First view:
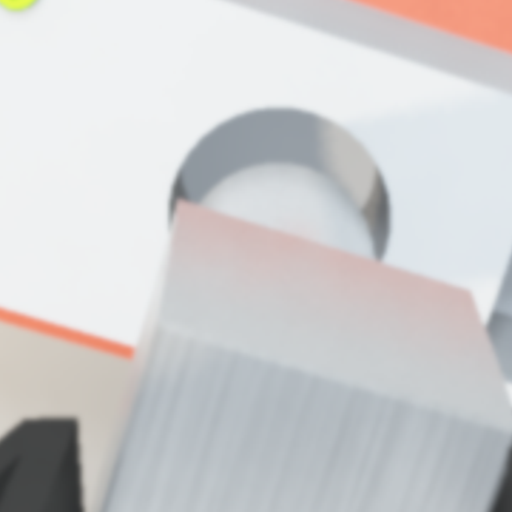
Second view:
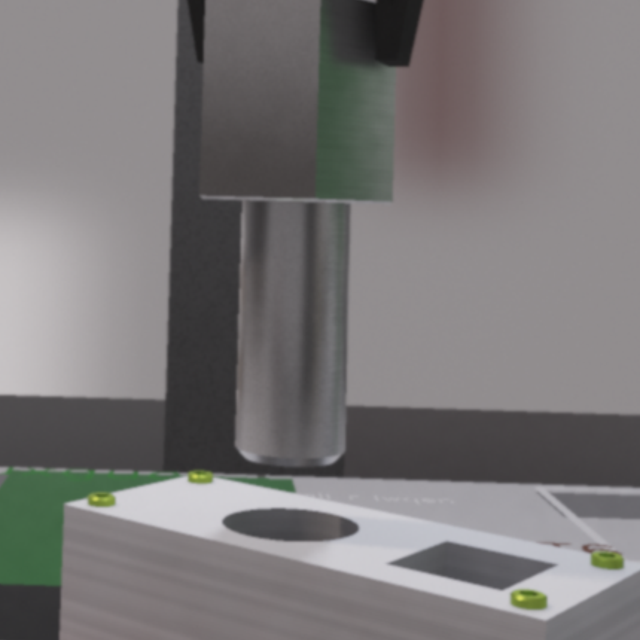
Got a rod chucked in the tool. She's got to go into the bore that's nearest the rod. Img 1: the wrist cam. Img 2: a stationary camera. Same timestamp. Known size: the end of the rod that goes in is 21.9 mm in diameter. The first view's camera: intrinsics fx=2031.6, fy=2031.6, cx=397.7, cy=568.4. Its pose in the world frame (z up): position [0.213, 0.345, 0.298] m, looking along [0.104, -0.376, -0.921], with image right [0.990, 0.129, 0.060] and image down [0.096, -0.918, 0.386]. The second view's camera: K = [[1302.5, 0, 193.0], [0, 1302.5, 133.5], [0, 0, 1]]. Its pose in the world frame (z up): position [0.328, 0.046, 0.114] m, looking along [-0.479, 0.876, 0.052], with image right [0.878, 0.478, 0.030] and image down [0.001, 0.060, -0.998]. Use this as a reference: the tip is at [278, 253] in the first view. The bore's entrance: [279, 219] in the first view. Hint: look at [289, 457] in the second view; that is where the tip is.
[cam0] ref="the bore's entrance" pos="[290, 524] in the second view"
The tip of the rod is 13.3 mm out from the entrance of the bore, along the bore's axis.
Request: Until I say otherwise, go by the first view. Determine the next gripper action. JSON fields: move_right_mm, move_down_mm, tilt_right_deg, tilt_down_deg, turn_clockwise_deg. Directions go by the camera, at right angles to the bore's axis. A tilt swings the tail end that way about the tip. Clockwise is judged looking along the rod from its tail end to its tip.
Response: {"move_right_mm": 0.2, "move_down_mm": -0.9, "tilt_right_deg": 0, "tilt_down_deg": 0, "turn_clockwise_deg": 0}
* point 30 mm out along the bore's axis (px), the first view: [281, 281]
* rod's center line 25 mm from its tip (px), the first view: [280, 309]
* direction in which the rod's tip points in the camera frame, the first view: [-0.06, -0.38, 0.92]
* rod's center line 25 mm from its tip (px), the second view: [293, 332]
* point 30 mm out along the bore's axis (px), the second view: [294, 373]
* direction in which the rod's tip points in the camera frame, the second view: [-0.03, 1.00, -0.05]
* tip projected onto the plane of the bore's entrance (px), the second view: [287, 524]
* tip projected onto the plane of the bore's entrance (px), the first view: [278, 226]
